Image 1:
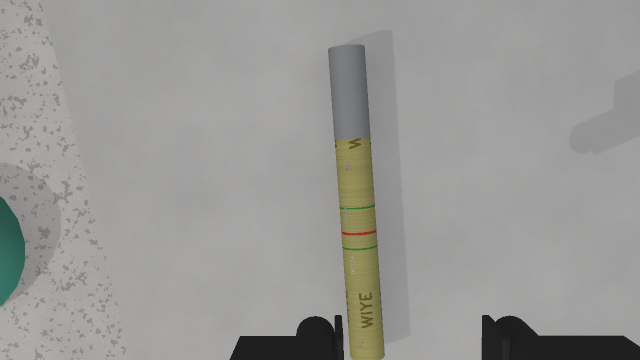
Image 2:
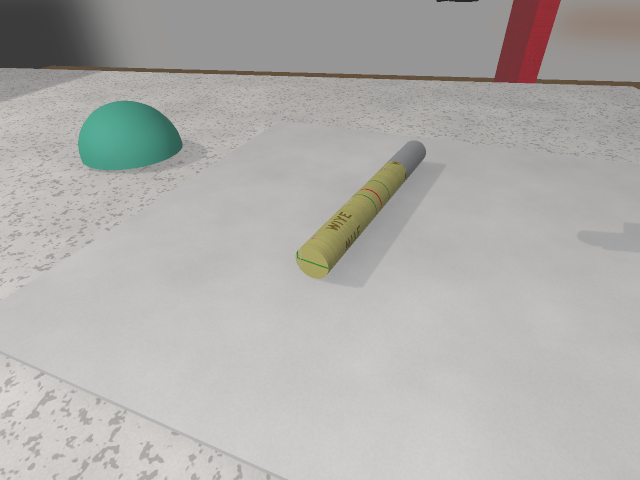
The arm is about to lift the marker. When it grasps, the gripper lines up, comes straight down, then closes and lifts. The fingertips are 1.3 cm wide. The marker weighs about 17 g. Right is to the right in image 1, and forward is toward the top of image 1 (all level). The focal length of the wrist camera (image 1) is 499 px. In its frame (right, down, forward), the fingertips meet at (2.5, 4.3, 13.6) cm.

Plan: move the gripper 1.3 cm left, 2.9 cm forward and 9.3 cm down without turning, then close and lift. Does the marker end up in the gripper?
Yes
